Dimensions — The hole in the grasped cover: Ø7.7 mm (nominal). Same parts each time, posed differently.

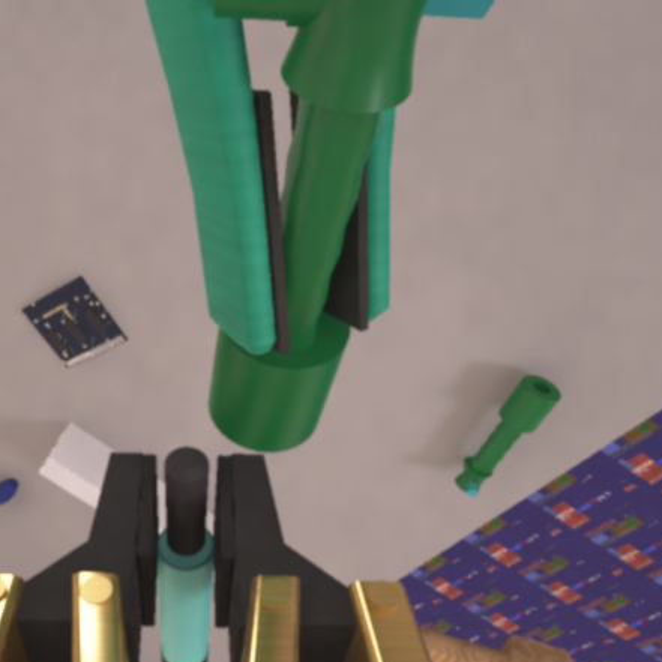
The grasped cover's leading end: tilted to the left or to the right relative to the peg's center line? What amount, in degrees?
left, 3.6 deg
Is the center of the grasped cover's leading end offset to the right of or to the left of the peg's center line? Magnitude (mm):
right, 11 mm
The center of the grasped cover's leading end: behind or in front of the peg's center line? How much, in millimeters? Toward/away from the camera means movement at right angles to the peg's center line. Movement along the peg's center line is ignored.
behind, 6 mm
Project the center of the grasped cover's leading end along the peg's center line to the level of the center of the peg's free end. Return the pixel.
(259, 435)

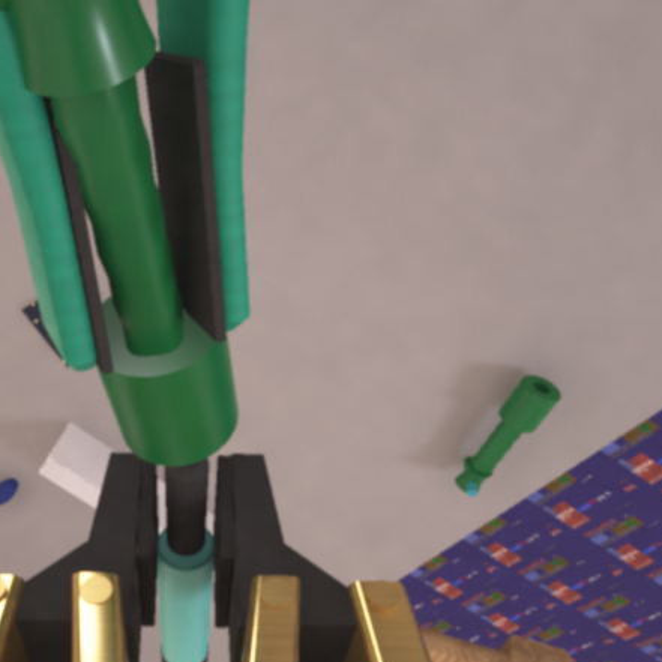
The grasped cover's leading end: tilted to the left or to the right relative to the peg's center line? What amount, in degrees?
right, 9.0 deg
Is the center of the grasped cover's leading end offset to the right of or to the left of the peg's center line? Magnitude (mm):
left, 1 mm
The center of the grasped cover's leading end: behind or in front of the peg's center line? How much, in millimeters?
in front, 1 mm
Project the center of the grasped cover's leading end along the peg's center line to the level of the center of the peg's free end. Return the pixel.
(179, 464)

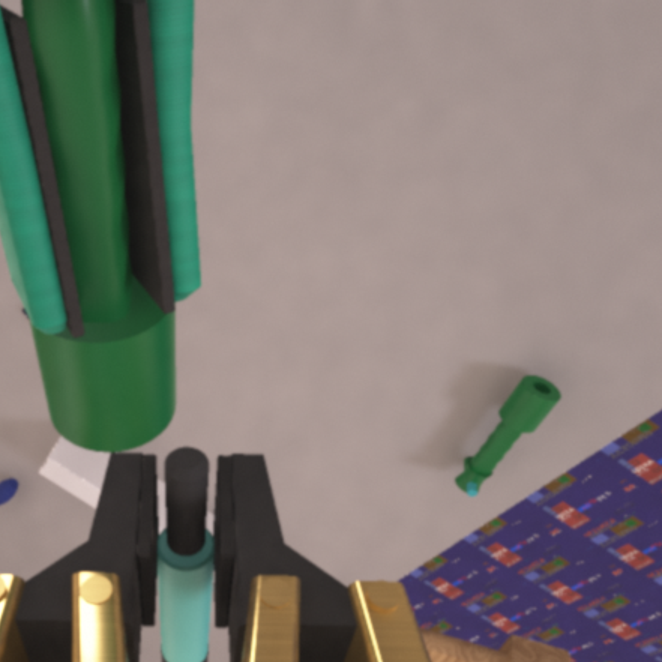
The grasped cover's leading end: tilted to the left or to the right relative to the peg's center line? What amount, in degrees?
0.0 deg
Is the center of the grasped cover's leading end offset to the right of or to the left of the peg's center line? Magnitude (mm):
left, 10 mm
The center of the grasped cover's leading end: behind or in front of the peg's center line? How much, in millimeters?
in front, 3 mm
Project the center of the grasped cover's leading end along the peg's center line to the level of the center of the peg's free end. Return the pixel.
(120, 478)

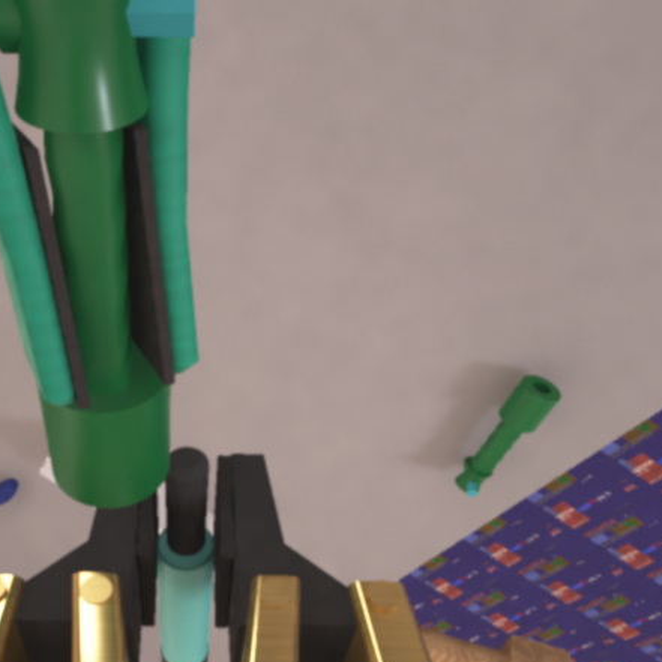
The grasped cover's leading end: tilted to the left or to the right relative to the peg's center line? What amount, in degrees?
left, 1.4 deg
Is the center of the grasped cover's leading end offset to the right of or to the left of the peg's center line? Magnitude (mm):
left, 11 mm
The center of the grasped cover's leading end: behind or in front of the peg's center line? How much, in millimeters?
in front, 5 mm
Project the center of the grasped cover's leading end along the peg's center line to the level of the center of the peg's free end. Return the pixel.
(113, 485)
